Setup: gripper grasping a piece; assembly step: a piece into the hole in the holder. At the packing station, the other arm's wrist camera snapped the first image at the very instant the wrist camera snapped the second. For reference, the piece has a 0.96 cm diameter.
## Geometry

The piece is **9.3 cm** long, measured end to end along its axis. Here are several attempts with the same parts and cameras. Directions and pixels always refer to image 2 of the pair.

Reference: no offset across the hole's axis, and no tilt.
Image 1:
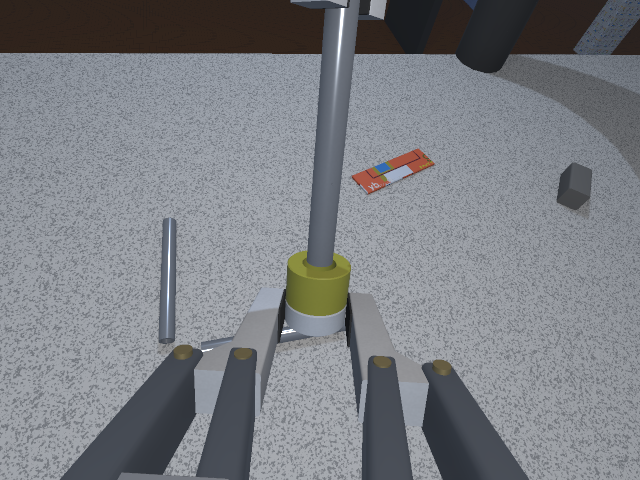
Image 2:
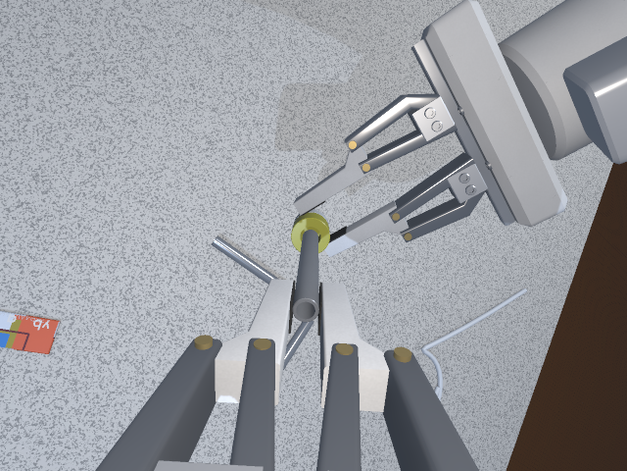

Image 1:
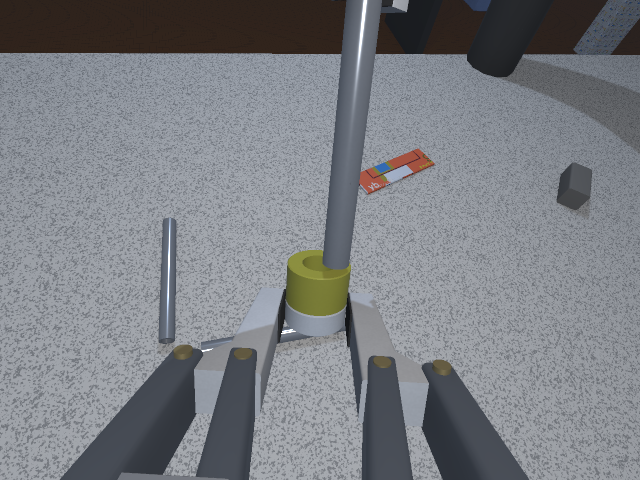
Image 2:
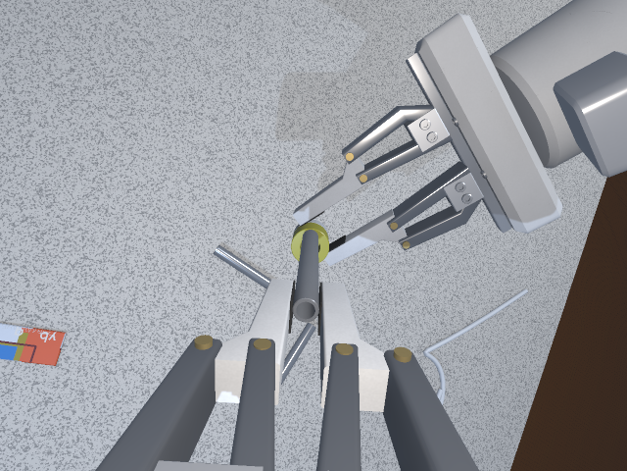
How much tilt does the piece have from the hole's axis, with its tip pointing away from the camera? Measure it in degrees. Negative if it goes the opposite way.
0
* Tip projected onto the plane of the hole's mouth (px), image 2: (310, 236)
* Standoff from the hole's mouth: 2.6 mm
